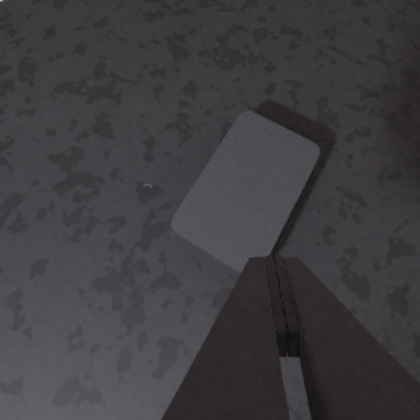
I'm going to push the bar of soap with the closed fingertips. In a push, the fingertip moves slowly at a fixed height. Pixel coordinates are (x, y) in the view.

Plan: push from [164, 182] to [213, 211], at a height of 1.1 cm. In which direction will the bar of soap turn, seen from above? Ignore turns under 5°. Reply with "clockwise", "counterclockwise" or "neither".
counterclockwise
